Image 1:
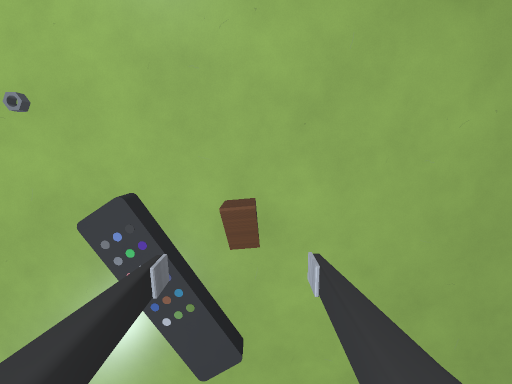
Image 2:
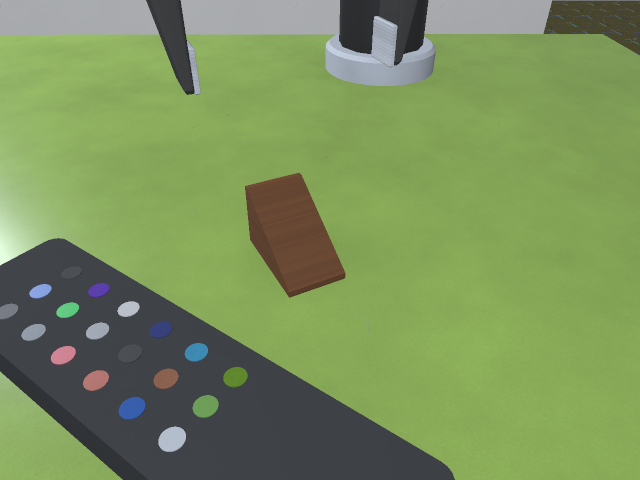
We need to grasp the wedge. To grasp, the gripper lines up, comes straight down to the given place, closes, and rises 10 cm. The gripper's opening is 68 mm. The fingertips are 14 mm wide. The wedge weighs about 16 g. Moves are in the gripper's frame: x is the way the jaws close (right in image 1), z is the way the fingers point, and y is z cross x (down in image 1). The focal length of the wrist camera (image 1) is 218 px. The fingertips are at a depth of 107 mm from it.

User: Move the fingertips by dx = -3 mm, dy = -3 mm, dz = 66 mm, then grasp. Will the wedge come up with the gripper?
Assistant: Yes

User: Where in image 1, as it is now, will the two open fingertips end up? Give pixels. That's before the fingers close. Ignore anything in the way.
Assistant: (197, 221) and (284, 220)

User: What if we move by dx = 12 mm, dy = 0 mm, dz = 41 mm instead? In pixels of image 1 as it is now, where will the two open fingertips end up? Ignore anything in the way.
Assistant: (211, 235) and (311, 234)

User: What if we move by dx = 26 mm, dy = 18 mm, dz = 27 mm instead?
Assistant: (230, 272) and (339, 270)

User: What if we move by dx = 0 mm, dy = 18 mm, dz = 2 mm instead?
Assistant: (173, 297) and (305, 295)

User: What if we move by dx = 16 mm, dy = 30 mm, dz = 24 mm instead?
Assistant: (213, 292) and (323, 291)

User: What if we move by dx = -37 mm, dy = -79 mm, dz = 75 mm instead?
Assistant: (151, 122) and (239, 121)

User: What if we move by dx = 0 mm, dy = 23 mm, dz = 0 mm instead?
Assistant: (172, 309) and (306, 308)
